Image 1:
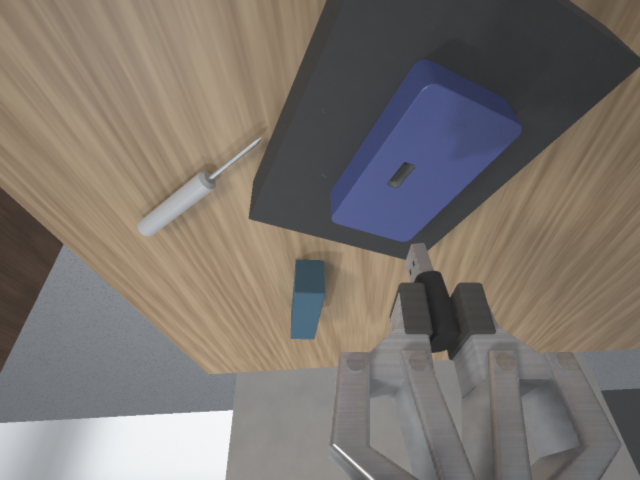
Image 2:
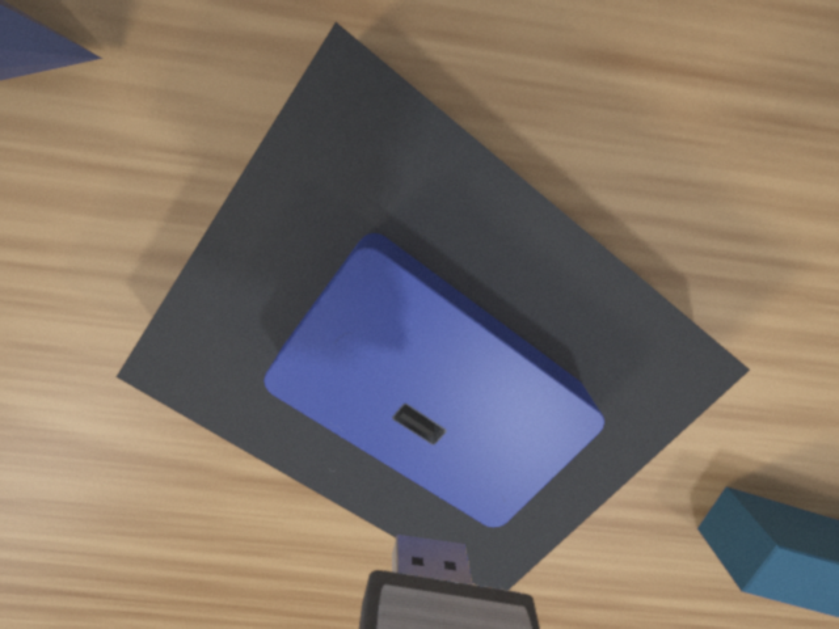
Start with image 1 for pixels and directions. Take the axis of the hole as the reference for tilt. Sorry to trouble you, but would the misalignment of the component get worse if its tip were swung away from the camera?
No
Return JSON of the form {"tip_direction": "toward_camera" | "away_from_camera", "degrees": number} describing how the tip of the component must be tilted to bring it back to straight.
{"tip_direction": "away_from_camera", "degrees": 3.1}
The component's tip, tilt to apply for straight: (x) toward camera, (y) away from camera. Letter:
y
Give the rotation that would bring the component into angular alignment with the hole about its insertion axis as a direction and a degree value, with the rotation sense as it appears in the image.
clockwise 25.0 deg
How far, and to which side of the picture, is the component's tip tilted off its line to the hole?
4.6° to the left
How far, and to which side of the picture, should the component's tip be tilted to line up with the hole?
4.6° to the right
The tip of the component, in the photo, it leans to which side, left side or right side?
left
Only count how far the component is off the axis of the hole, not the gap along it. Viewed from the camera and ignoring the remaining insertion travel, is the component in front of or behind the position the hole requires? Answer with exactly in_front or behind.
behind
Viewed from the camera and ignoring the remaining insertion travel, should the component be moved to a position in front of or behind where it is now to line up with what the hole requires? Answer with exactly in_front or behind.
in_front
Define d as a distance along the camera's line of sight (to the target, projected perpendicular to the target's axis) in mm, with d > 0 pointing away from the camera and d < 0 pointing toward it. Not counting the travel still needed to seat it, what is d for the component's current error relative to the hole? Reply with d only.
1.2
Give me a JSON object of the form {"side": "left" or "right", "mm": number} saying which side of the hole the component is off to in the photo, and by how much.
{"side": "left", "mm": 1.3}
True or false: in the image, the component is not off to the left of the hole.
False
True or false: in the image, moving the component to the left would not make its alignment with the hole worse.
False
